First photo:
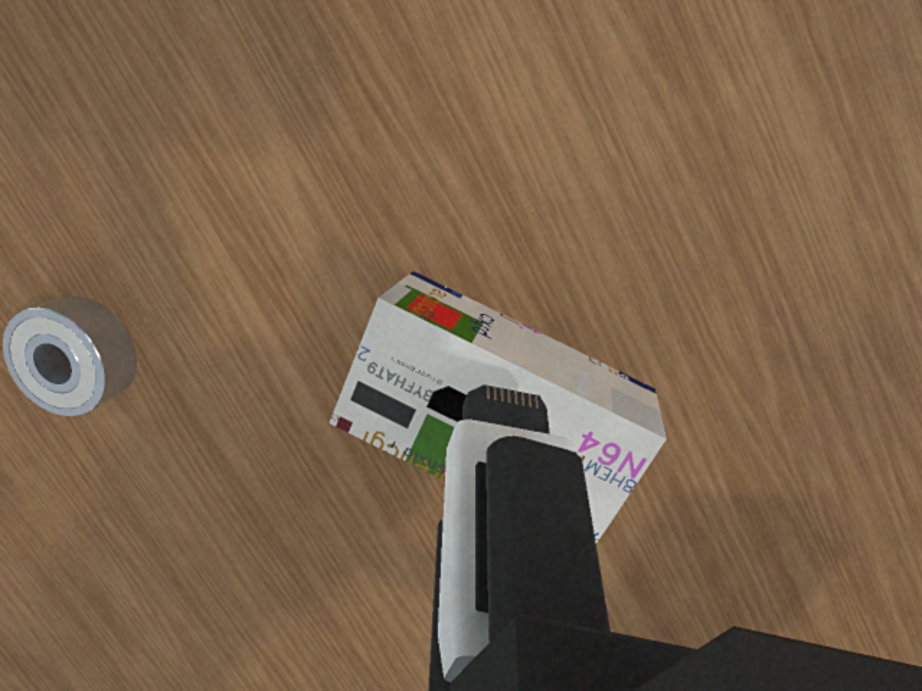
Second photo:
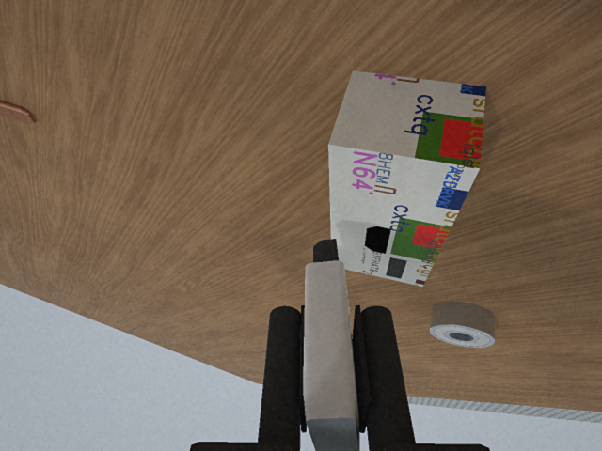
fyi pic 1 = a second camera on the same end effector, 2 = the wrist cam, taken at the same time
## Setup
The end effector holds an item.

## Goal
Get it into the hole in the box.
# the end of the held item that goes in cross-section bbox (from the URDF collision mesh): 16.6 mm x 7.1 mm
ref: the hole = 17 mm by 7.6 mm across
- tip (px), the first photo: (506, 401)
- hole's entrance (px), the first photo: (465, 410)
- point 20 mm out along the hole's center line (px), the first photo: (445, 452)
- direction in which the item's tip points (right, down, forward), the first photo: [0.02, -0.66, 0.75]
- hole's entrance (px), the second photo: (376, 239)
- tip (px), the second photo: (326, 258)
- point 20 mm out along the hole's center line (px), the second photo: (364, 294)
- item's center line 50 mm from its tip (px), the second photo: (333, 427)
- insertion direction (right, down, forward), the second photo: [0.28, -0.83, 0.48]
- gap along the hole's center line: 14 mm
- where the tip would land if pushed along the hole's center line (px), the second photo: (337, 221)
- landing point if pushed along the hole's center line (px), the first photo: (515, 375)
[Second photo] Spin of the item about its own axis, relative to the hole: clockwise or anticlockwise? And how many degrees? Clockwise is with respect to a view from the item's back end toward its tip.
anticlockwise, 7 degrees
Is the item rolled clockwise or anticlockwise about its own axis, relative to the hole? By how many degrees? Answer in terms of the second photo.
anticlockwise, 7 degrees
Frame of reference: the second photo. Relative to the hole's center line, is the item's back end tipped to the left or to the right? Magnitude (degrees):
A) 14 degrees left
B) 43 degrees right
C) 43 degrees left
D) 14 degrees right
D
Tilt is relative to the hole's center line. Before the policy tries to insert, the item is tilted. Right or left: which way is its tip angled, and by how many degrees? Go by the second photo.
Left, 14 degrees
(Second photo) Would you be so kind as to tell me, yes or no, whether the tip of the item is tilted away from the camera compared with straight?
Yes
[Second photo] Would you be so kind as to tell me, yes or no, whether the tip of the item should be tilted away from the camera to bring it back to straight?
No
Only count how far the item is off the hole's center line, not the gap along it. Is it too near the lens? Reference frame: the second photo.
Yes
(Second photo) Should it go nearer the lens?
No
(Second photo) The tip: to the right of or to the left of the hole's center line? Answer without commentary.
left
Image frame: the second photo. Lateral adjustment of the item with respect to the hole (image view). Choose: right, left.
Right
